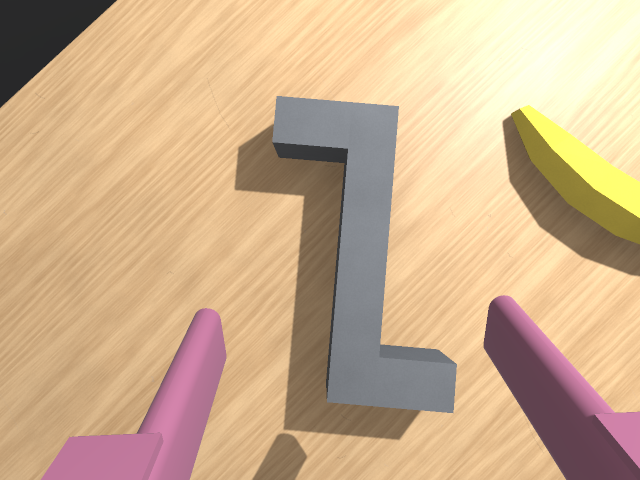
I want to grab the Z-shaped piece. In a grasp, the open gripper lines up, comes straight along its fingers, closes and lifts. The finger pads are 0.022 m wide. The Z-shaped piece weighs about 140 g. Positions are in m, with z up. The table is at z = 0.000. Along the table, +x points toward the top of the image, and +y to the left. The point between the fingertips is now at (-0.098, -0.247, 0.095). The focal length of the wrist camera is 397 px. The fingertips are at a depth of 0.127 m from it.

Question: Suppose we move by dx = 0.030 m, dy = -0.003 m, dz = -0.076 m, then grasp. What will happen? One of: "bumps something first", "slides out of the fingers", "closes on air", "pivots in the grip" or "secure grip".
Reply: secure grip

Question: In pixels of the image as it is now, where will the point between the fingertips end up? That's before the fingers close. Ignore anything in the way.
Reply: (347, 245)

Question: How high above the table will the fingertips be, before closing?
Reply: 0.019 m

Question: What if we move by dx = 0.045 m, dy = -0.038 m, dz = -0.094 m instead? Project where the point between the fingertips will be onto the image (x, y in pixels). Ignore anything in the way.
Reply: (407, 218)

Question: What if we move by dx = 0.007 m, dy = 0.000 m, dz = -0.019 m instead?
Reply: (350, 302)
